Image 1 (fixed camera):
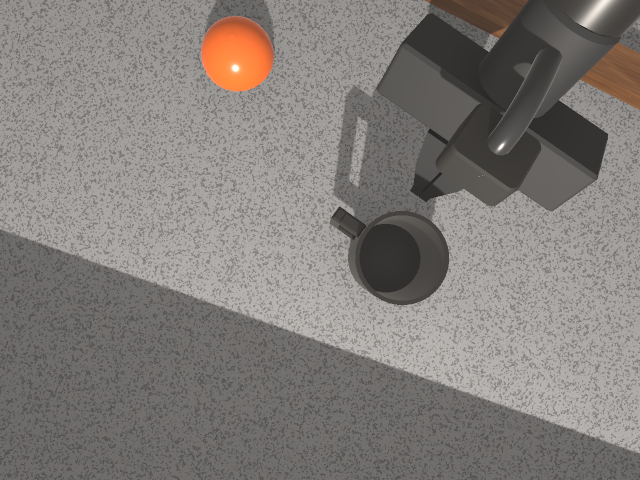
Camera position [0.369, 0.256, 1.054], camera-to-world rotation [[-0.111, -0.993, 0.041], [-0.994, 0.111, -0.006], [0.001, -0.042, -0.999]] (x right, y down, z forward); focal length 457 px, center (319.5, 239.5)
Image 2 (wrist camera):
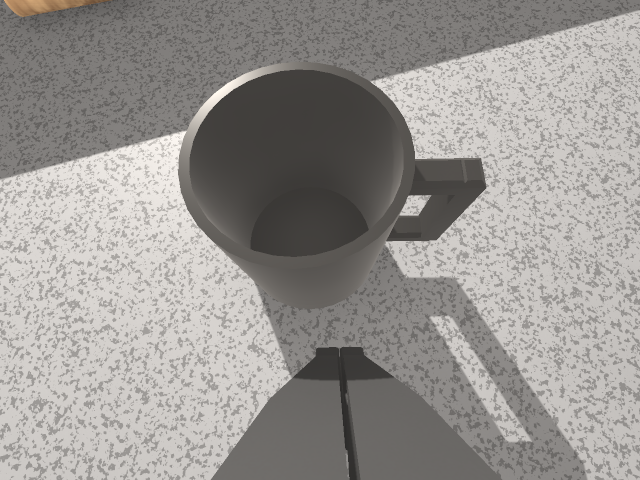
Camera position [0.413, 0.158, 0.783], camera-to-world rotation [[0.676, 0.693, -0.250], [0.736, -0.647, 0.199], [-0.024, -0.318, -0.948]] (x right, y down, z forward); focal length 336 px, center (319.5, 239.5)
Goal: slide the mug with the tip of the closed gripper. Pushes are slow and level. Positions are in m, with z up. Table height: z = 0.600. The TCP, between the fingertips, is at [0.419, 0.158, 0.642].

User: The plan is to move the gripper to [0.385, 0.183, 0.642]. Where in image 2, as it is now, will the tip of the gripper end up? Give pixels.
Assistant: [327, 261]

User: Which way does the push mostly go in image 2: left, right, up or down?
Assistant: up

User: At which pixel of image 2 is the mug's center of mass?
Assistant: [319, 216]

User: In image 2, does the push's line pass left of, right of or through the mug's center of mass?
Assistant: Through it

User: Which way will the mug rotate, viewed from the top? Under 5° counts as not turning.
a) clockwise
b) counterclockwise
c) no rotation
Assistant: c

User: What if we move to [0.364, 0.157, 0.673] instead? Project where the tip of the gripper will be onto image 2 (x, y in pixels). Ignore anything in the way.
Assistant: [231, 245]

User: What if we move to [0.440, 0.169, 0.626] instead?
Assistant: [391, 383]

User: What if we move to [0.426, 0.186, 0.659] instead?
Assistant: [410, 324]

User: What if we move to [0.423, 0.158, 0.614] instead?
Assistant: [343, 370]

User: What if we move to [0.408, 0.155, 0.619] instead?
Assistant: [316, 349]
